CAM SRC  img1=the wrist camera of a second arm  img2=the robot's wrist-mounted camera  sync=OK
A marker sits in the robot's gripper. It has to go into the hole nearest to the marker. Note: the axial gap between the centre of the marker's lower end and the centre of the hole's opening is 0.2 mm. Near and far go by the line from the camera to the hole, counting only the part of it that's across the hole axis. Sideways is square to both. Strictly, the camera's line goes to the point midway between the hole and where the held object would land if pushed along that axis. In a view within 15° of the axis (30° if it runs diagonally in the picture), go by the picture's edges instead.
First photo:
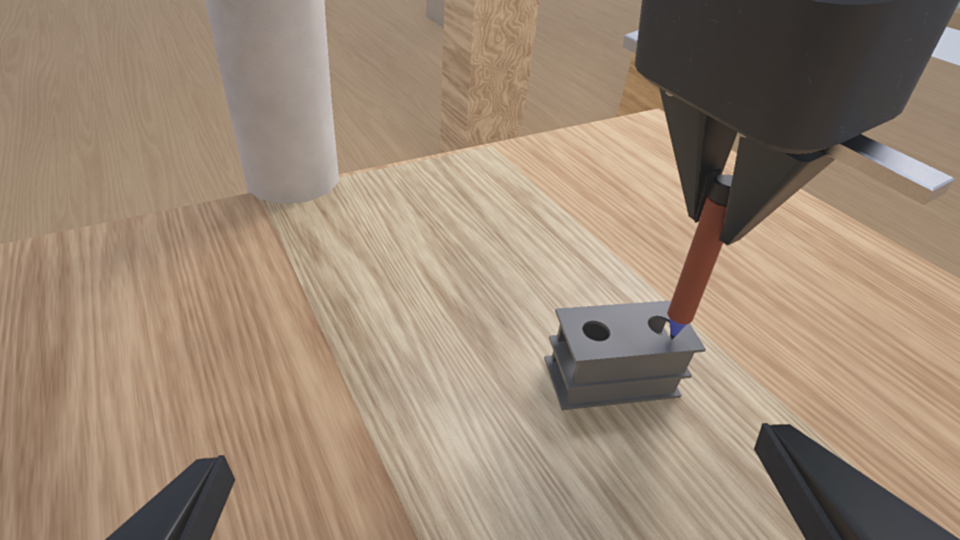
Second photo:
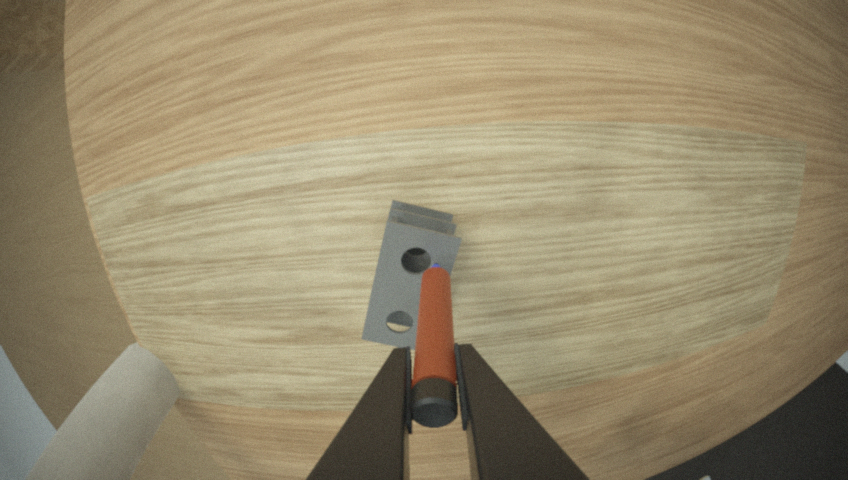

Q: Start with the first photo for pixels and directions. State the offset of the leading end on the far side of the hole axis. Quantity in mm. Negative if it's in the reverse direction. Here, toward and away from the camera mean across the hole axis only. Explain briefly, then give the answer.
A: The first photo: leading end at (671, 338), hole at (661, 325)
The second photo: leading end at (436, 263), hole at (416, 261)
Let g be the gap along the axis, d the offset away from the first photo's camera, and s the offset to the right in the first photo
s ≈ 7.1 mm
In the first photo it looks -4.3 mm out along the axis: 0.75 g + 0.66 d - 0.01 s = -4.3
In the second photo it looks 1.2 mm out along the axis: 0.42 g - 0.74 d - 0.53 s = 1.2
Solving: g = 0.2 mm, d = -6.6 mm
Final answer: -6.6
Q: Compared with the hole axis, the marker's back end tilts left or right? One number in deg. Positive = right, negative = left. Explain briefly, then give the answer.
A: Leading end at (671, 338)
50 mm back along its center line: (700, 261)
If it were straight, that would be at (705, 264)
The difference has a component of 6.1 px left
At about 2.35 px/mm, that's 6.1 / 2.35 = 2.6 mm
Its back end leans asin(2.6 / 50) = 3° that way, so its leading end points right
Final answer: -3
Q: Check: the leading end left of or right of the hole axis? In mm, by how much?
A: 7.1 mm right
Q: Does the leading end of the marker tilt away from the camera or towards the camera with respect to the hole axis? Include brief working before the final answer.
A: If it were straight, the marker would be seen about 48° from end-on
It's seen about 49° from end-on
Its back end leans 49 - 48 = 1° away from the camera, so its leading end points towards the camera
Final answer: towards
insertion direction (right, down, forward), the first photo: [-0.08, 0.76, 0.65]
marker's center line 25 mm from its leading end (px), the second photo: (435, 289)
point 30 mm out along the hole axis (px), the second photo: (416, 292)
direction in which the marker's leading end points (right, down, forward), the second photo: [0.04, -0.37, 0.93]
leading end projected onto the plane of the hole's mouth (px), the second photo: (436, 263)
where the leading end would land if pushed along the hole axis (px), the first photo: (671, 339)
